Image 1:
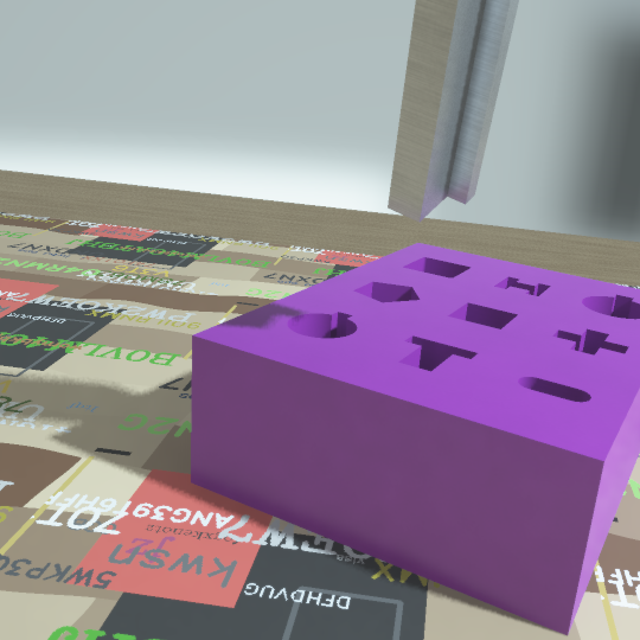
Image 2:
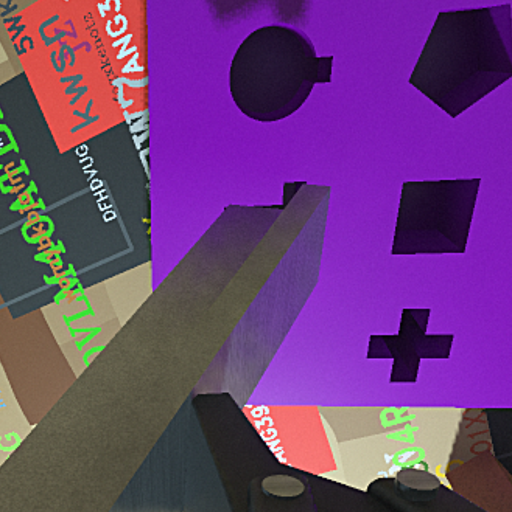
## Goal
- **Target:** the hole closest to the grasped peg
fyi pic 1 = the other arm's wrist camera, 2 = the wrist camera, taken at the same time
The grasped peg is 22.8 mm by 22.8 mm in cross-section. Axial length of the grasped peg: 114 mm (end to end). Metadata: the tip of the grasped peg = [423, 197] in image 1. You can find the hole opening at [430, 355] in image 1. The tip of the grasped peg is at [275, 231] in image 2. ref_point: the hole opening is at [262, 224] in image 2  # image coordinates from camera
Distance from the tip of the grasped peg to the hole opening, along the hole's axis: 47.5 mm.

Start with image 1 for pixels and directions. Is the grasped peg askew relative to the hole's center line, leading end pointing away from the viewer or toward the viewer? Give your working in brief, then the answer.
If it were straight, the grasped peg would be seen about 80° from end-on
It's seen about 57° from end-on
Its back end leans 80 - 57 = 23° toward the viewer, so its leading end points away from the viewer
So: Away
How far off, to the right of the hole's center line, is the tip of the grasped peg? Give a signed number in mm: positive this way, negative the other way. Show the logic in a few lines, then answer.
Leading end at [423, 197], hole at [430, 355]
Gap along the axis ≈ 47.5 mm
Pushed straight in, it lands at [406, 348]
Its miss has a component of 24.3 px to the left
Scale that way ≈ 3.23 px/mm
Offset = 24.3 / 3.23 = 7.5 mm
So: -7.5
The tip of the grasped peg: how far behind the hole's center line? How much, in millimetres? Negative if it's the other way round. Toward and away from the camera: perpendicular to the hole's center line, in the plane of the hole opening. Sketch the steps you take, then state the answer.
Image 1: leading end at [423, 197], hole at [430, 355]
Image 2: leading end at [275, 231], hole at [262, 224]
Let g be the gap along the axis, d the offset away from image 1's camera, and s the offset to the right in image 1
s ≈ -7.5 mm
In image 1 it looks 45.3 mm out along the axis: 0.93 g + 0.37 d + 0.01 s = 45.3
In image 2 it looks 2.4 mm across the axis (right is positive): 0.99 d + 0.13 s = 2.4
Solving: g = 47.4 mm, d = 3.4 mm
So: 3.4
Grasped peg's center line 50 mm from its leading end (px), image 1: [452, 29]
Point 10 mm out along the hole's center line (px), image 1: [433, 324]
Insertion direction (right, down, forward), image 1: [-0.10, 0.94, 0.32]
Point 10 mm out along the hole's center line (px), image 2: [264, 231]
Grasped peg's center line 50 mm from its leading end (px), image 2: [193, 342]
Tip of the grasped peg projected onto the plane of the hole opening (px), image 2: [265, 195]
